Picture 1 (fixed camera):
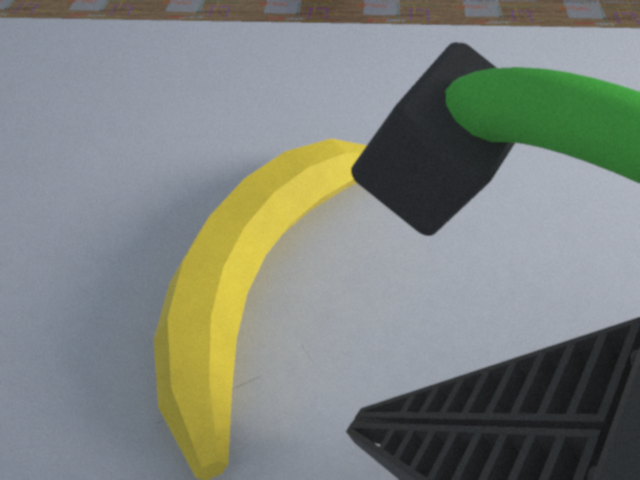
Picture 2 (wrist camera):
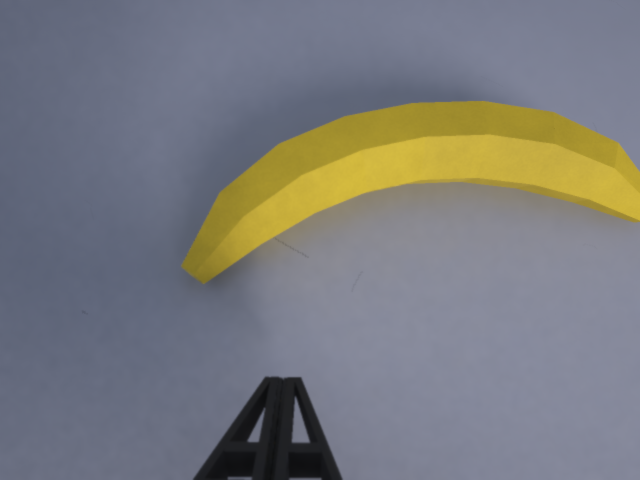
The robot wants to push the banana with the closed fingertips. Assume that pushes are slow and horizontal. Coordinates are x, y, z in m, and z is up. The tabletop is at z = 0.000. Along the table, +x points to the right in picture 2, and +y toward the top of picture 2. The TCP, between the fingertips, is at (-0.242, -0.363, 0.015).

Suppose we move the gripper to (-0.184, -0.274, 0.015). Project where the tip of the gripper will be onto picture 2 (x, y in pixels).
(440, 140)

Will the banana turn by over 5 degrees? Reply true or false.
false
